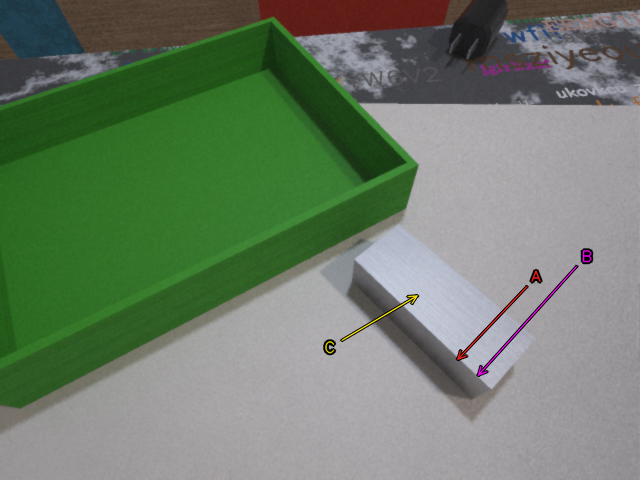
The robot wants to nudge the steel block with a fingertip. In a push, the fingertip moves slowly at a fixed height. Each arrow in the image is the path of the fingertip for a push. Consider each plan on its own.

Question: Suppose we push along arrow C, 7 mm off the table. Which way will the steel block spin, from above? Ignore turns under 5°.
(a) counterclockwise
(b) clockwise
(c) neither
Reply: b

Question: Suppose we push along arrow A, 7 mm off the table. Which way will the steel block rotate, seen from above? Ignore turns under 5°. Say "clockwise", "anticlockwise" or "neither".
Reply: clockwise
